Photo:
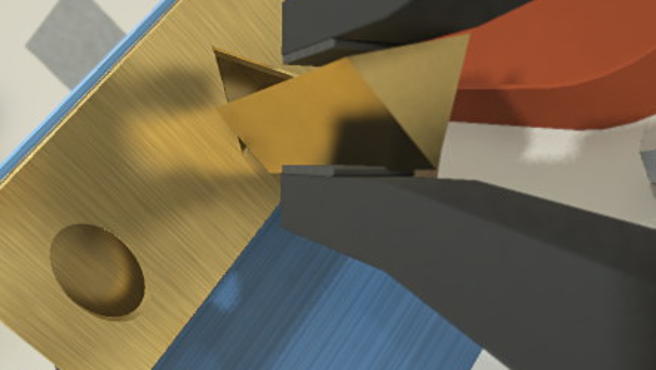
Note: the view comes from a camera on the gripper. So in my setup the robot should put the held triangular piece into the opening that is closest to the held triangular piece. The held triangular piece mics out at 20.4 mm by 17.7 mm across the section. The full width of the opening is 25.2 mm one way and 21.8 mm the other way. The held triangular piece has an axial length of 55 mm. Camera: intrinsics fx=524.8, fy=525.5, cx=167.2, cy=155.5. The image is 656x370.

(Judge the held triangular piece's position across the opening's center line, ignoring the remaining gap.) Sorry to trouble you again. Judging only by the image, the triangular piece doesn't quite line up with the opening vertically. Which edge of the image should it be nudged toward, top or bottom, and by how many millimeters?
Top, 7.6 mm
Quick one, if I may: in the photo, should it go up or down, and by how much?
Up, 7.6 mm
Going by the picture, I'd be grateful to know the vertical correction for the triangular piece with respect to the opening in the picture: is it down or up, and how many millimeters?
Up, 7.6 mm
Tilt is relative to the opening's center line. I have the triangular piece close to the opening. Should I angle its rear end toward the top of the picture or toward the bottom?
Bottom
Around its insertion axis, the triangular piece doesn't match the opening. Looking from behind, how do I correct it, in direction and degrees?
Clockwise by 25°
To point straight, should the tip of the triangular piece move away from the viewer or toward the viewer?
toward
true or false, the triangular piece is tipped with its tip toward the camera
false
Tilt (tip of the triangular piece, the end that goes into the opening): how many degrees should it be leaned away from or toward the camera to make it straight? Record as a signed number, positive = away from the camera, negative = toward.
-7°
